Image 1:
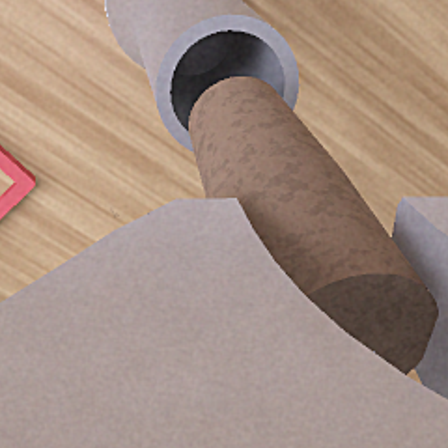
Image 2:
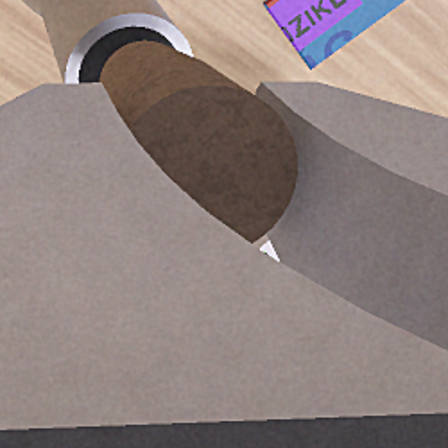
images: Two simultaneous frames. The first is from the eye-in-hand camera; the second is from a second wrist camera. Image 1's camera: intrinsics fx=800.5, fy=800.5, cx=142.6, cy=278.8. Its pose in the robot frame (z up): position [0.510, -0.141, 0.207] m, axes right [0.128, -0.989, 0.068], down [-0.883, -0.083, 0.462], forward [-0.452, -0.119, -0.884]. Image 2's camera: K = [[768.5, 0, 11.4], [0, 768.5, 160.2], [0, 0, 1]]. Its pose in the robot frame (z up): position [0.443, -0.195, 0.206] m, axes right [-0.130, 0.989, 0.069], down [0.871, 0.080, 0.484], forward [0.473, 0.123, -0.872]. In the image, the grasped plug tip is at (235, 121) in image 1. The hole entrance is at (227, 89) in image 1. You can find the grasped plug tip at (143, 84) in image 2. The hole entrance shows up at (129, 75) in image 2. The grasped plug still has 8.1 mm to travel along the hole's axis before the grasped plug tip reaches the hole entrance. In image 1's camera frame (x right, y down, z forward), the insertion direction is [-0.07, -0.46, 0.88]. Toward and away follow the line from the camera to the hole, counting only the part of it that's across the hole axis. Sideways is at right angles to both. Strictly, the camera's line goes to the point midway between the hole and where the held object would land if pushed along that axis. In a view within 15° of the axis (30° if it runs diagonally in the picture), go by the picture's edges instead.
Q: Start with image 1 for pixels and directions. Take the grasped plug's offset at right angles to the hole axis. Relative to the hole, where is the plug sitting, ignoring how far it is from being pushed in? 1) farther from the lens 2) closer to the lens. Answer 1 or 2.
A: 1
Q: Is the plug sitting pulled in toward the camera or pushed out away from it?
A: Pushed out away from the camera, 1.6 mm.
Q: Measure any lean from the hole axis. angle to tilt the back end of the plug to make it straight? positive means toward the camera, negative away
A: +13°
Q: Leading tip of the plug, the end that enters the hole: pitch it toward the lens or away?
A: Away
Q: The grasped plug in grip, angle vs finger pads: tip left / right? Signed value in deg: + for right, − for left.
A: -6
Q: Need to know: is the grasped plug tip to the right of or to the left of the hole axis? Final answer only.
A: left
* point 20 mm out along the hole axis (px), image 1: (255, 133)
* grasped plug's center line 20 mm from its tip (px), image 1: (281, 208)
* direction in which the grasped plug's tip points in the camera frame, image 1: [-0.16, -0.63, 0.76]
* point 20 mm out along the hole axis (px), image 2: (160, 135)
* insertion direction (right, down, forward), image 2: [-0.07, -0.48, 0.87]
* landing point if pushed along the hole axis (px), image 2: (131, 63)
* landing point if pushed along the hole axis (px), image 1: (225, 104)
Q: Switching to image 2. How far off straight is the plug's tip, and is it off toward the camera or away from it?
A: 13°, away from the camera
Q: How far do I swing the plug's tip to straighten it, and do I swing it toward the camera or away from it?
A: 13°, toward the camera
